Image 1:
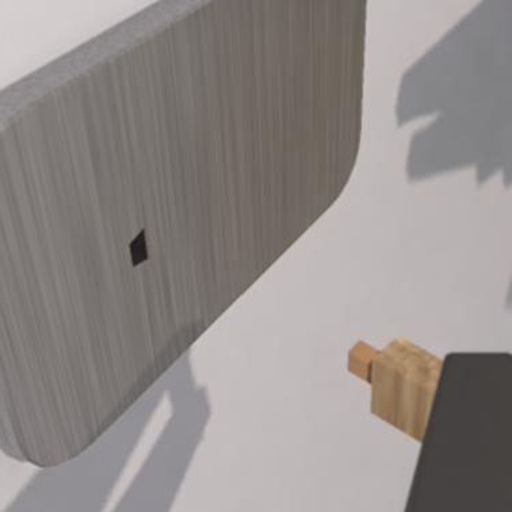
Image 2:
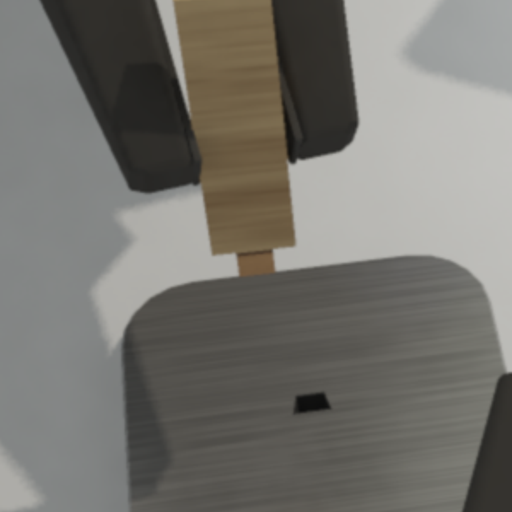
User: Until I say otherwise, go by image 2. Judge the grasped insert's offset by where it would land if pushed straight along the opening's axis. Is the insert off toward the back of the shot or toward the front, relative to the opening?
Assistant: Toward the front

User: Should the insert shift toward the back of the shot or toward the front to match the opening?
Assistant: Toward the back

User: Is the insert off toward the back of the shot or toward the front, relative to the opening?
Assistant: Toward the front

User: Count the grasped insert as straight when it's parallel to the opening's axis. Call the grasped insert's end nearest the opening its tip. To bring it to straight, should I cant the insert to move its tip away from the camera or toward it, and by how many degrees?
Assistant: Tip away from the camera, 9°

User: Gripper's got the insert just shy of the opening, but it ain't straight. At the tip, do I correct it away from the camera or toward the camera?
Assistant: Away

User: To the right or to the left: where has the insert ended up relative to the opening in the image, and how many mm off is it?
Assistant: To the left, 4.2 mm

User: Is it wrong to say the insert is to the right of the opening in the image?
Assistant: Yes
